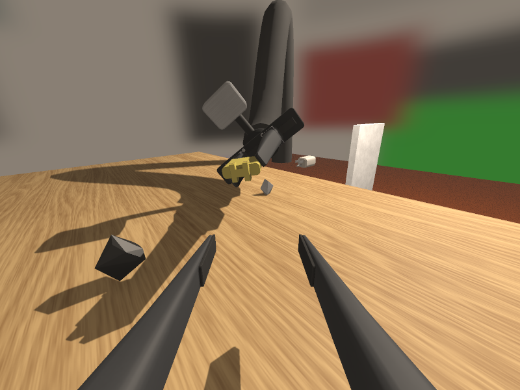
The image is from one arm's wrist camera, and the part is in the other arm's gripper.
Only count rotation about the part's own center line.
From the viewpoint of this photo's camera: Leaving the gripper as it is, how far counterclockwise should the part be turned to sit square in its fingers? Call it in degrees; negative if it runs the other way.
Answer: 30

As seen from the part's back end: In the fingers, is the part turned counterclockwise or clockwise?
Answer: Counterclockwise

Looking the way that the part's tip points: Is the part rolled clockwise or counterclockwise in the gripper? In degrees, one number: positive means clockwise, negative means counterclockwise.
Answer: -30

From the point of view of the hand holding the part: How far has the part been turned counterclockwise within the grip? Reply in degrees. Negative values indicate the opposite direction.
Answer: 30
